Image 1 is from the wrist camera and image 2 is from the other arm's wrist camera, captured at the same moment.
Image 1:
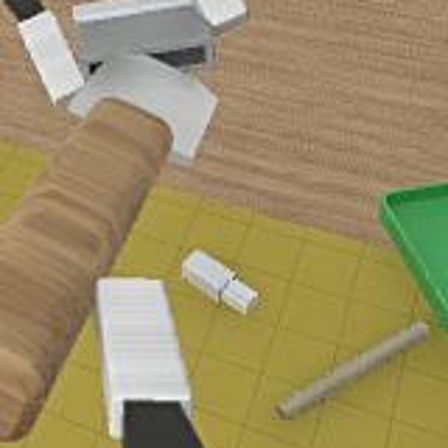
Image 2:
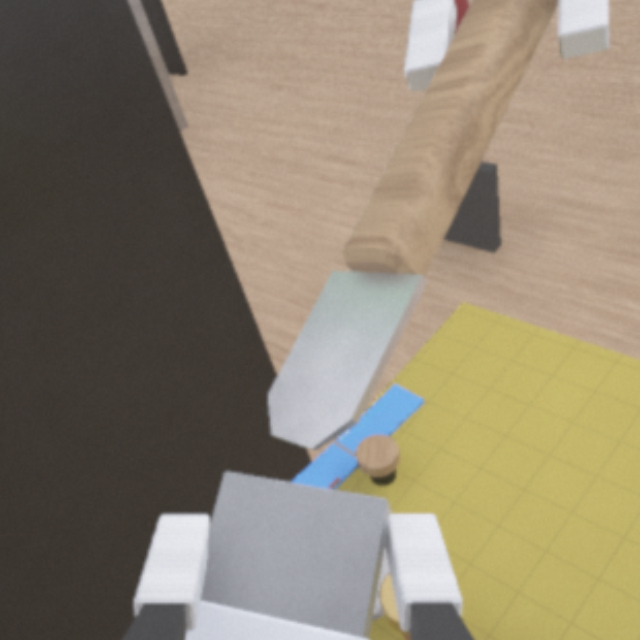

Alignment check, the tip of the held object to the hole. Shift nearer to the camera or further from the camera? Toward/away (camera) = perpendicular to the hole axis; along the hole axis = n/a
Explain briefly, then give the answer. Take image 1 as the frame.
Image 1: tip at (169,68), hole at (147,63)
Image 2: tip at (292,442), hole at (307,490)
Let g be the gap along the axis, d the offset away from image 1's camera, and s the offset to the right in image 1
s ≈ 5.0 mm
In image 1 it looks 2.1 mm out along the axis: 0.39 g + 0.92 d - 0.02 s = 2.1
In image 2 it looks 8.9 mm out along the axis: 0.97 g - 0.23 d - 0.05 s = 8.9
Solving: g = 9.1 mm, d = -1.5 mm
Final answer: further

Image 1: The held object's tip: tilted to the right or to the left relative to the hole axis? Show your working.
Tip at (169,68)
50 mm back along its center line: (117,151)
If it were straight, that would be at (191,169)
The difference has a component of 69.1 px to the left
At about 5.2 px/mm, that's 69.1 / 5.2 = 13.3 mm
Its rear end leans asin(13.3 / 50) = 15° that way, so its tip points to the right
Final answer: right

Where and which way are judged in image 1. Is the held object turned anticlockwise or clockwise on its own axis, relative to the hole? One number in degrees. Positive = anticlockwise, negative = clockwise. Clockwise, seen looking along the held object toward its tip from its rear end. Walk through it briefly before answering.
Across its tip, its midline runs from (144,56) to (194,79)
Matched to the hole, that would run from (142,69) to (196,66)
So it's rolled about 30° clockwise
Final answer: -30

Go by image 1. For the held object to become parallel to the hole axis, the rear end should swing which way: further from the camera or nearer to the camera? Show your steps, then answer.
Tip at (169,68)
50 mm back along its center line: (117,151)
If it were straight, that would be at (191,169)
The difference has a component of 24.5 px nearer to the camera
At about 4.54 px/mm, that's 24.5 / 4.54 = 5.4 mm
Its rear end leans asin(5.4 / 50) = 6° that way, so its tip points further from the camera
Final answer: further

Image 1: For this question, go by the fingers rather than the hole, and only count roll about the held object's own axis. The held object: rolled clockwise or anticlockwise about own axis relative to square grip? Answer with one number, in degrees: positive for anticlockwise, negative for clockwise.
-19
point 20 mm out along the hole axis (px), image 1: (153,96)
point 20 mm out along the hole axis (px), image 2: (327,400)
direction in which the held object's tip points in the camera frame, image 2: [-0.45, 0.87, -0.18]
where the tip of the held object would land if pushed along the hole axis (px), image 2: (282,484)
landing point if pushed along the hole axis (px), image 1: (166,54)
